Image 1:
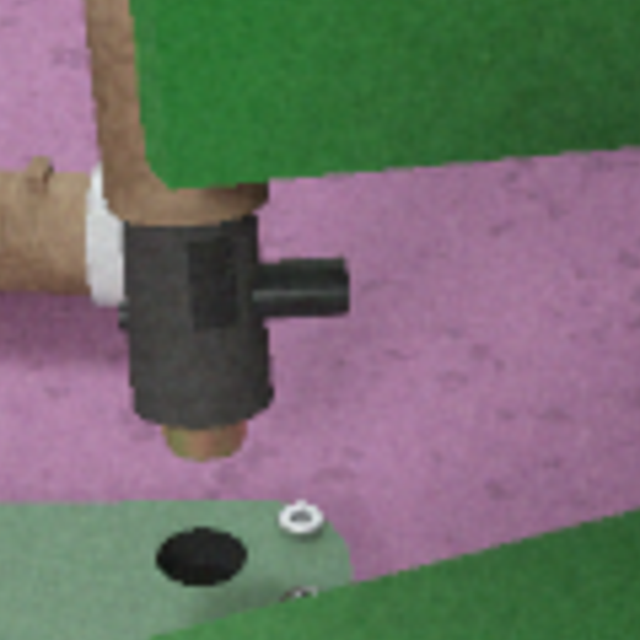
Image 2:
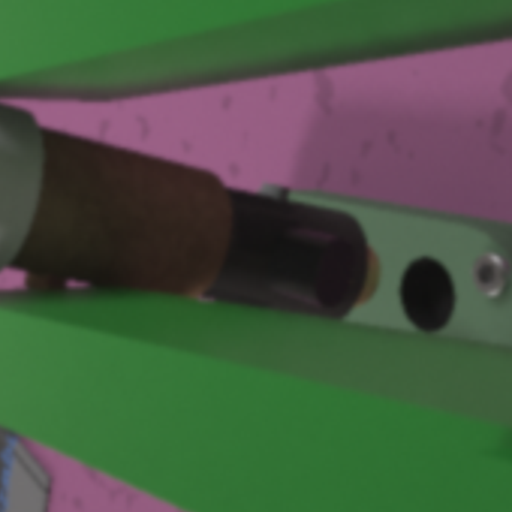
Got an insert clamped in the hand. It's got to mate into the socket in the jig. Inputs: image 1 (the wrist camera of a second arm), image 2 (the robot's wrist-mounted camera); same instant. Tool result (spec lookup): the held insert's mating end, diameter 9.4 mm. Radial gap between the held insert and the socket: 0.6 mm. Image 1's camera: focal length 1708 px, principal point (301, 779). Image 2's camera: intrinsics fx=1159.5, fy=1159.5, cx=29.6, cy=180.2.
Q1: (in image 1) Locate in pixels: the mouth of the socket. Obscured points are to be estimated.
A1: (201, 556)
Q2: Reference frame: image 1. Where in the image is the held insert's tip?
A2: (206, 445)
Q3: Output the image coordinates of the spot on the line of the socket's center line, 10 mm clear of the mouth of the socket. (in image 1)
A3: (197, 486)
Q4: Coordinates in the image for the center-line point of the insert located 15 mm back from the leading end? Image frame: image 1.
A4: (195, 313)
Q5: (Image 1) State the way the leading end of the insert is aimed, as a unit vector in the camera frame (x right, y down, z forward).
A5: [0.04, 0.81, 0.58]
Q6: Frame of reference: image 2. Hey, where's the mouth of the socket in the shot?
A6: (426, 294)
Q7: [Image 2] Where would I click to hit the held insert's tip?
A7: (359, 275)
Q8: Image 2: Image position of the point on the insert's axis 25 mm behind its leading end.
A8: (202, 239)
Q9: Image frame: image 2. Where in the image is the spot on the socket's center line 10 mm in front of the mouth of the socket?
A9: (370, 297)
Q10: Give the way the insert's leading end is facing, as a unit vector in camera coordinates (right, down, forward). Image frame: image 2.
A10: [0.89, 0.21, 0.41]
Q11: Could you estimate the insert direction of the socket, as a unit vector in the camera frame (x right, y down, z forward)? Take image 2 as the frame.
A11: [0.90, 0.00, 0.43]
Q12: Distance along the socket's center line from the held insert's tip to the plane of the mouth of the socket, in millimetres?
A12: 13.1 mm
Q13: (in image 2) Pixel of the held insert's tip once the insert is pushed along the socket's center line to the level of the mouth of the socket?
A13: (434, 272)
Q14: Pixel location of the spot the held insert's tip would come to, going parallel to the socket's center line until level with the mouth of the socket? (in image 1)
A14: (211, 538)
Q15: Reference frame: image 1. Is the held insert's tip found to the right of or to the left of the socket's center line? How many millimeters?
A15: 1.2 mm right
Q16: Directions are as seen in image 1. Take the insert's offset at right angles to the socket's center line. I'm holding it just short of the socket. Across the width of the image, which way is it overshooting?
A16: To the right.
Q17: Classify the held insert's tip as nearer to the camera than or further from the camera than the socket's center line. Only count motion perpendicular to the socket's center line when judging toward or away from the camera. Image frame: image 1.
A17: Further
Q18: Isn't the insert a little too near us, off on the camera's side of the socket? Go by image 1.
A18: No
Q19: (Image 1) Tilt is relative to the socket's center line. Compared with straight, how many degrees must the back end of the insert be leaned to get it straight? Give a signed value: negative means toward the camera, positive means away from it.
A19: -12°
